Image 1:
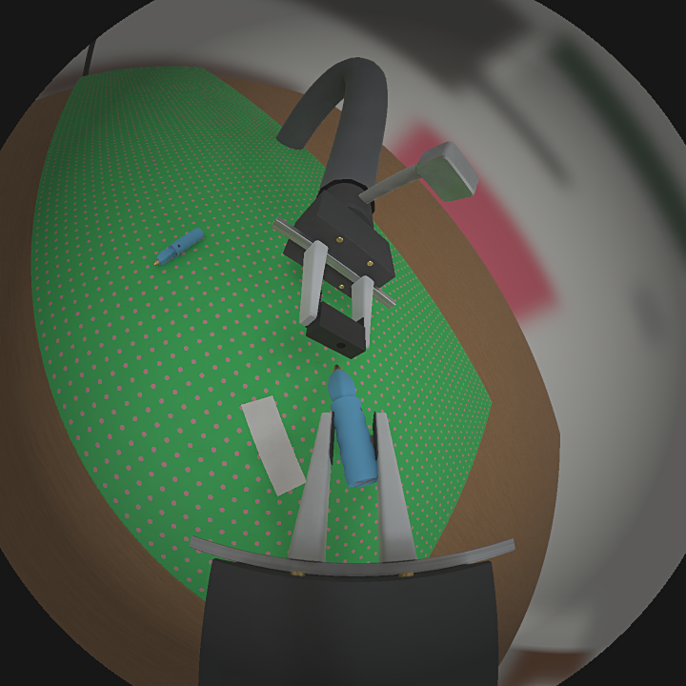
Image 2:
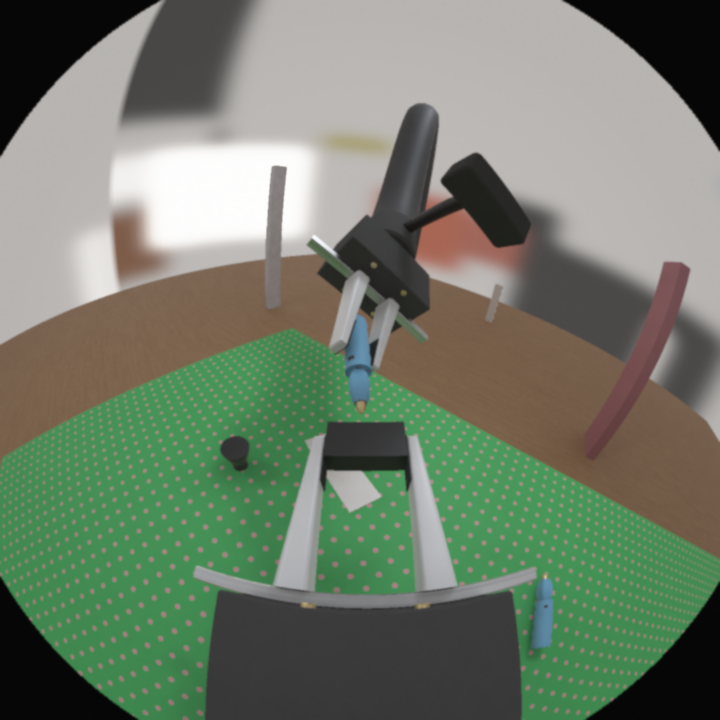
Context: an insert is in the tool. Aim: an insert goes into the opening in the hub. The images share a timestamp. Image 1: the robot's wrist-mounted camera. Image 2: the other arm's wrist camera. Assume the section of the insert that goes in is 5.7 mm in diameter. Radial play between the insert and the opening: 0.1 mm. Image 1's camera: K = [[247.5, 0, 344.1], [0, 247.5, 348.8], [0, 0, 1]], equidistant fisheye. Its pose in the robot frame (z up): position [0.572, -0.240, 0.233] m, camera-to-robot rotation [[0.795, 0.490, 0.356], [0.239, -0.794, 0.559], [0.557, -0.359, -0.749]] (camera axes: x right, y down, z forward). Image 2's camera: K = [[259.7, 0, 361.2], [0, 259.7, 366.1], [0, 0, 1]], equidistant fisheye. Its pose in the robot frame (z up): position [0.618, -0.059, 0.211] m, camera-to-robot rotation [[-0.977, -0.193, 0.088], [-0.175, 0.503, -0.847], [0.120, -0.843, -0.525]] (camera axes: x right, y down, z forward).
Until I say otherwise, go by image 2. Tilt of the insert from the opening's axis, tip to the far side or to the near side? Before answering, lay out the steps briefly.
Tip at [361, 413]
50 mm back along its center line: [356, 344]
If it were straight, that would be at [362, 358]
The difference has a component of 15.6 px to the near side
At about 1.2 px/mm, that's 15.6 / 1.2 = 13.0 mm
Its rear end leans asin(13.0 / 50) = 15° that way, so its tip points to the far side
Answer: far side

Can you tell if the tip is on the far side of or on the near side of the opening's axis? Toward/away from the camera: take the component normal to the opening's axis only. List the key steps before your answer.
Image 2: tip at [361, 413], opening at [359, 429]
Image 1: tip at [336, 365], opening at [340, 345]
Let g be the gap along the axis, d the offset away from image 2's camera, and s the offset to the right in image 2
s ≈ 0.7 mm
In image 2 it looks 9.1 mm out along the axis: 0.79 g - 0.61 d = 9.1
In image 1 it looks 12.2 mm out along the axis: 0.82 g + 0.46 d - 0.36 s = 12.2
Solving: g = 13.6 mm, d = 2.8 mm
Answer: far side

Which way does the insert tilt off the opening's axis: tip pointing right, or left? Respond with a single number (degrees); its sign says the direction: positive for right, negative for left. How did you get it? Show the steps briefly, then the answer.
Tip at [361, 413]
50 mm back along its center line: [356, 344]
If it were straight, that would be at [362, 358]
The difference has a component of 5.8 px left
At about 1.48 px/mm, that's 5.8 / 1.48 = 3.9 mm
Its rear end leans asin(3.9 / 50) = 4° that way, so its tip points right
Answer: 4
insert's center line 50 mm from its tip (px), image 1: [354, 442]
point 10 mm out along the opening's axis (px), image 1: [340, 359]
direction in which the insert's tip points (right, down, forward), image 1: [-0.20, -0.71, 0.67]
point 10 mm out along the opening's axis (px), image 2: [360, 414]
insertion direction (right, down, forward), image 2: [-0.01, 0.62, -0.78]
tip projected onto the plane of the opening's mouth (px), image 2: [361, 433]
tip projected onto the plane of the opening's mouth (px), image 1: [337, 347]

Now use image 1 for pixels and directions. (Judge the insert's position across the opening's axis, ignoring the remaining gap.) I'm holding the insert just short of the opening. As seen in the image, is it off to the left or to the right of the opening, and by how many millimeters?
To the left, 2.3 mm

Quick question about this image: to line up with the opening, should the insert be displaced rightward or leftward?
It should be displaced rightward.
